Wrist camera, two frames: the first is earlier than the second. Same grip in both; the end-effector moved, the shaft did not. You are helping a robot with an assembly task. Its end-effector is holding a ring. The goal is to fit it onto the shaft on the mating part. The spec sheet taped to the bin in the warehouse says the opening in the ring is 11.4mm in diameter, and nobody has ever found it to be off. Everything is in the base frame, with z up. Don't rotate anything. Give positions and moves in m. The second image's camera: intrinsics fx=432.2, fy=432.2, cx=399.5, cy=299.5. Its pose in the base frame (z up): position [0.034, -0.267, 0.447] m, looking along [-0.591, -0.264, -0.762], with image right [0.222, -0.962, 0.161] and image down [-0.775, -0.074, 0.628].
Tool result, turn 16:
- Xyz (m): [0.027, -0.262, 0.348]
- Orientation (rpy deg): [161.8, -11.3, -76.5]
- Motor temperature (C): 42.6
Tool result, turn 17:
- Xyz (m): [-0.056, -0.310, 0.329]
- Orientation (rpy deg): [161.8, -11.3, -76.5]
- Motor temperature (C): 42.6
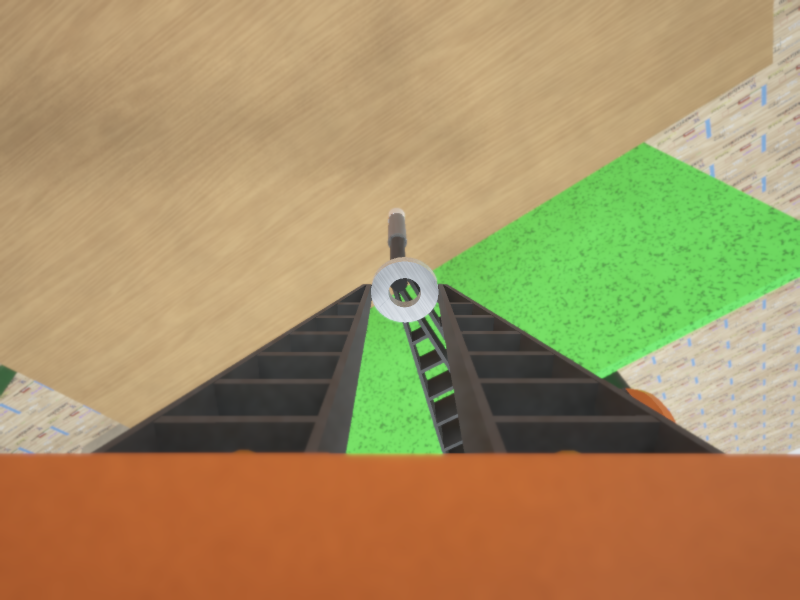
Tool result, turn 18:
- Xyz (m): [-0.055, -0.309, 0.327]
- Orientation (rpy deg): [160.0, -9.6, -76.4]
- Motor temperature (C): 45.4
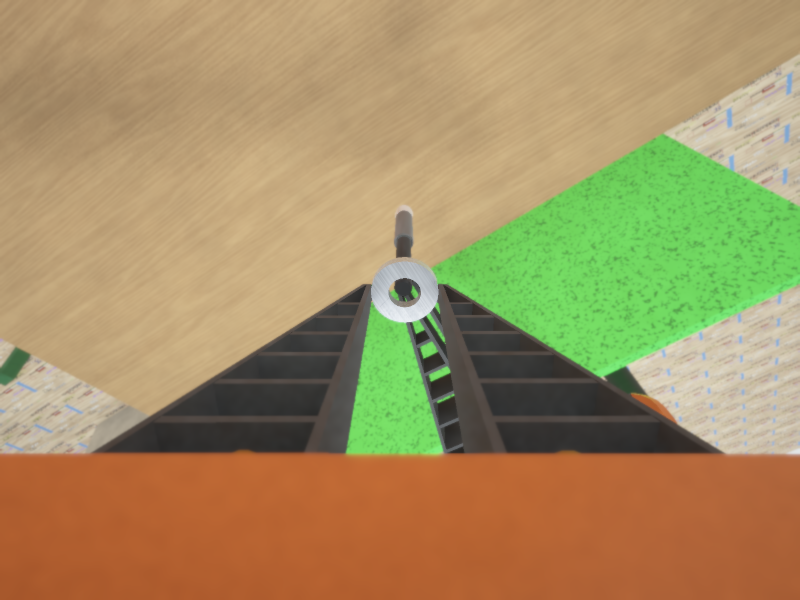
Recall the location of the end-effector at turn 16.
[0.027, -0.262, 0.348]

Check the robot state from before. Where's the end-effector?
[-0.055, -0.309, 0.327]
